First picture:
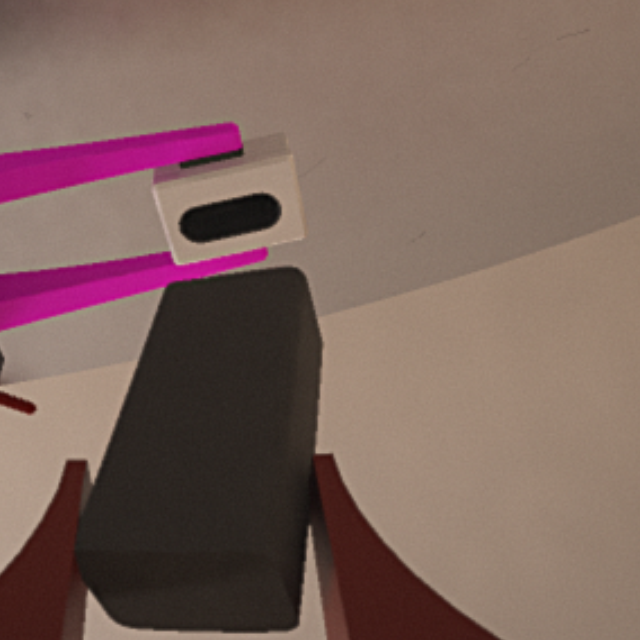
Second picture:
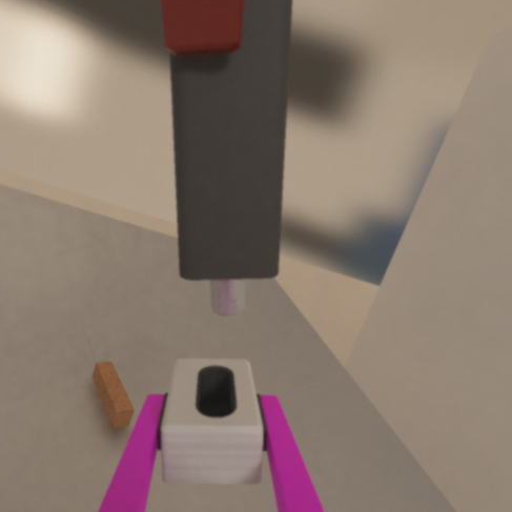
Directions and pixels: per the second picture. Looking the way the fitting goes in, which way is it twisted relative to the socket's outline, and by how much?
Counterclockwise, 2.1°

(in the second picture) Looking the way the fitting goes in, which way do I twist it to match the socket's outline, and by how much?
Clockwise, 2.1°

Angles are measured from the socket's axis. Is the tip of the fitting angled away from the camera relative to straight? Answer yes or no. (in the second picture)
yes

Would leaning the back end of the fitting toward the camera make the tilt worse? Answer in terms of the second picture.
Yes

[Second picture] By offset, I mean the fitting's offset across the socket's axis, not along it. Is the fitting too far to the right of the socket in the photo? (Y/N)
Y

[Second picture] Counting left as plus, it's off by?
-2.7 mm

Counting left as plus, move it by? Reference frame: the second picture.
2.7 mm

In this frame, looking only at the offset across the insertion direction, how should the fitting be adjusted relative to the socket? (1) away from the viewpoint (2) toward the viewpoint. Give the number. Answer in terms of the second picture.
2

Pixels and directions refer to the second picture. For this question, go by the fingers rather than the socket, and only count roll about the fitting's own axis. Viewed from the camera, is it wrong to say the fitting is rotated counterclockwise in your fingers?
No

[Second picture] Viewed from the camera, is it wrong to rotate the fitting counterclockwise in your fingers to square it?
Yes
